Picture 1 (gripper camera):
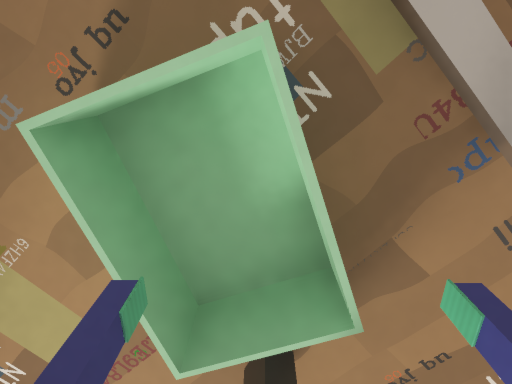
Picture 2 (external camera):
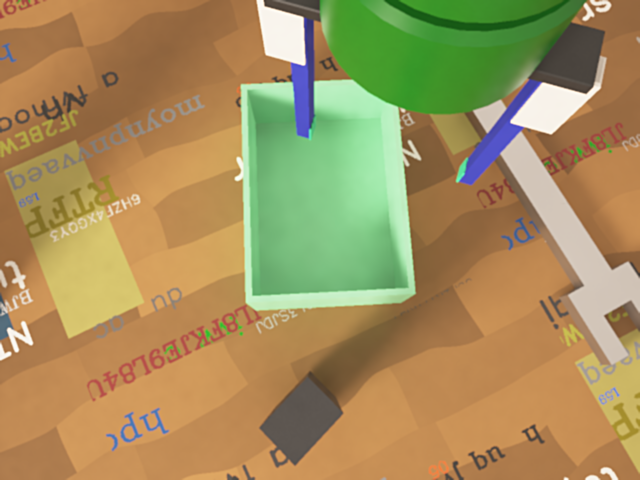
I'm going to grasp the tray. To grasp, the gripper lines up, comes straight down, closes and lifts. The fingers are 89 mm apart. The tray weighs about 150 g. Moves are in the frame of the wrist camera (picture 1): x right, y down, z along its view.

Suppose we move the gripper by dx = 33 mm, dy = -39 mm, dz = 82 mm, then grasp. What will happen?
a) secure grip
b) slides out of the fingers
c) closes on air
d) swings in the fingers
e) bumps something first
a

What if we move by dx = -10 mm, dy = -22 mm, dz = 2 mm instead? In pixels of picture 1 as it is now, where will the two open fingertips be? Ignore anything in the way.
(118, 215) and (406, 216)

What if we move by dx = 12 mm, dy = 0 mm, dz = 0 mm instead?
(184, 290) and (482, 292)

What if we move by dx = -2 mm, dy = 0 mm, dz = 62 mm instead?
(186, 250) and (361, 251)

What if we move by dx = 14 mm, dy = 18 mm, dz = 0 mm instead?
(191, 349) and (489, 353)

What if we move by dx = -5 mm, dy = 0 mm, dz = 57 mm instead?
(179, 252) and (360, 253)

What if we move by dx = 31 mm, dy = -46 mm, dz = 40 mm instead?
(251, 155) and (456, 155)
